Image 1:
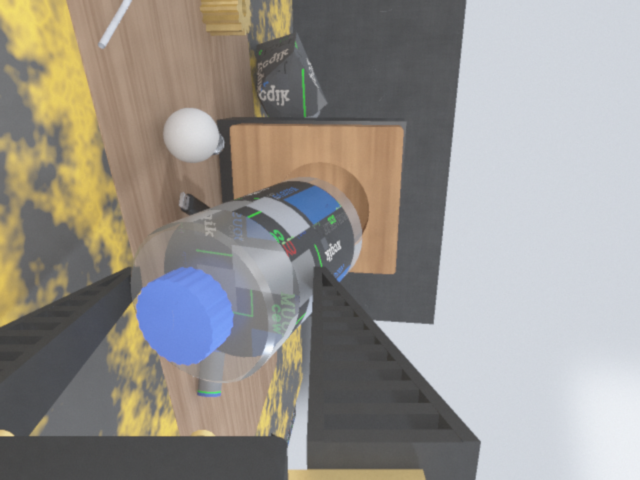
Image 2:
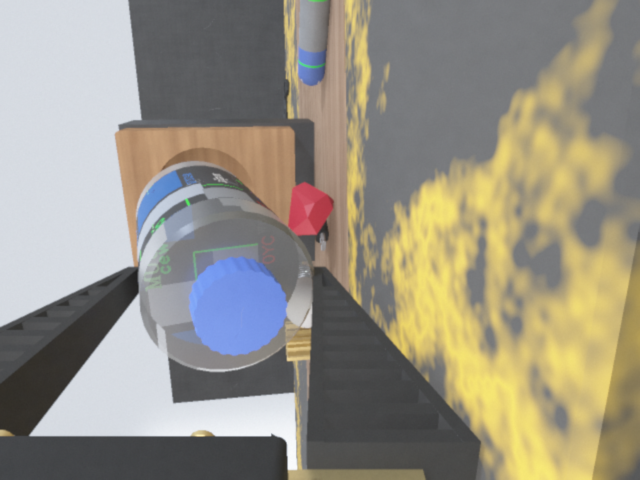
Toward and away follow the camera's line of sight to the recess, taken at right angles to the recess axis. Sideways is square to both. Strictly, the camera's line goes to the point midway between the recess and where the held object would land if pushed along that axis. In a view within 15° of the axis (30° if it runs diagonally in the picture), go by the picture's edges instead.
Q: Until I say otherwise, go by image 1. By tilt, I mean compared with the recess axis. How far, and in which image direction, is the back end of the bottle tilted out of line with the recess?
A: 13° to the left

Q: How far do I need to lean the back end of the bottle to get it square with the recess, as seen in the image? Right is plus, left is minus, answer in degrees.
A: 13°
